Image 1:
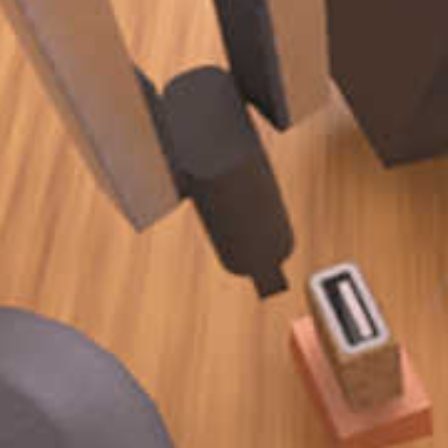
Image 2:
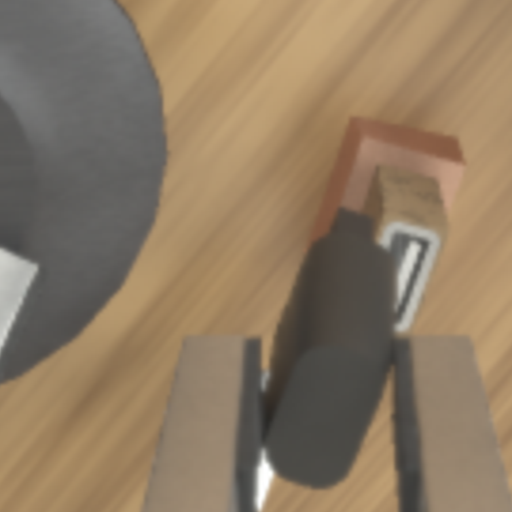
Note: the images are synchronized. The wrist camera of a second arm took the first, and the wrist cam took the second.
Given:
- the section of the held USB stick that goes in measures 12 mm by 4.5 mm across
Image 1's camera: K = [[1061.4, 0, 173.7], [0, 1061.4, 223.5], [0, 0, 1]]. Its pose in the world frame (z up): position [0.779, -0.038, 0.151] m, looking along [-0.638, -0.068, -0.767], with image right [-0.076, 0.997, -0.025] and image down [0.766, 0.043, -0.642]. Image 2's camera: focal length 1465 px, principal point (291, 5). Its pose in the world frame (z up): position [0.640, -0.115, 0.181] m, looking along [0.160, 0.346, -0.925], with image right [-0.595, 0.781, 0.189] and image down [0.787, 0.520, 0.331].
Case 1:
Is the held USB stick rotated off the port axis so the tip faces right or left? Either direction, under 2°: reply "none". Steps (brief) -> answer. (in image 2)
Tip at (340, 253)
30 mm back along its center line: (325, 398)
If it were straight, that would be at (348, 389)
The difference has a component of 24.4 px left
At about 10.19 px/mm, that's 24.4 / 10.19 = 2.4 mm
Its back end leans asin(2.4 / 30) = 5° that way, so its tip points right
Final answer: Right

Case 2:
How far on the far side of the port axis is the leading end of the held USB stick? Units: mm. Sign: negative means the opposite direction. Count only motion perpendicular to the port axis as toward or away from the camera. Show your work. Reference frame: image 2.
Image 2: tip at (340, 253), port at (397, 277)
Image 1: tip at (262, 261), port at (349, 307)
Let g be the gap along the axis, d the offset away from image 2's camera, and s the offset to the right in image 2
s ≈ -6.7 mm
In image 2 it looks -3.6 mm out along the axis: 0.46 g + 0.89 d + 0.03 s = -3.6
In image 1 it looks 8.2 mm out along the axis: 0.53 g - 0.68 d + 0.51 s = 8.2
Solving: g = 10.2 mm, d = -9.1 mm
Final answer: -9.1

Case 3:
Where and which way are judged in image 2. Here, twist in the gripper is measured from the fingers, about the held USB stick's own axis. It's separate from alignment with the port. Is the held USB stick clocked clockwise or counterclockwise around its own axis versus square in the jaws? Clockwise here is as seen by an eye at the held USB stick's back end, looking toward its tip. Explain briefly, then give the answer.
Across its tip, its midline runs from (321, 247) to (358, 259)
Square in the fingers, that would run from (320, 253) to (359, 254)
So it's rolled about 20° clockwise
Final answer: Clockwise

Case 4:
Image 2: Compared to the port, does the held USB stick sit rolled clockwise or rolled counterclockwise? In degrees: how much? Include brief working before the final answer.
Across its tip, its midline runs from (321, 247) to (358, 259)
Matched to the port, that would run from (321, 248) to (358, 259)
So it's rolled about 2° clockwise
Final answer: Clockwise, 2°

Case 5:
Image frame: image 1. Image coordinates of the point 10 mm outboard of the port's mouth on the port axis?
(342, 269)

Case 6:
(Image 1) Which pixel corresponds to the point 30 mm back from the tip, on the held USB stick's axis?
(213, 136)

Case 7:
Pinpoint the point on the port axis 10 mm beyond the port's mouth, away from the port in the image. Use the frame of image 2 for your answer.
(403, 315)

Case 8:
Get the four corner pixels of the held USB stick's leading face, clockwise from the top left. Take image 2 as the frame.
(338, 204), (375, 217), (341, 301), (305, 289)

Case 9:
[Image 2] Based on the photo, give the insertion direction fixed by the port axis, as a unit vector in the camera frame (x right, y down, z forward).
[0.00, -0.28, 0.96]

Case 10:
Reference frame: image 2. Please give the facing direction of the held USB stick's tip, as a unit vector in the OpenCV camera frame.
[0.08, -0.32, 0.95]

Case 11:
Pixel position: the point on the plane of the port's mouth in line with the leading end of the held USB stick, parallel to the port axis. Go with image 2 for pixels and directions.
(337, 217)

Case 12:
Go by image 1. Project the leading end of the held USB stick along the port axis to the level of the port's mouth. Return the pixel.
(273, 300)
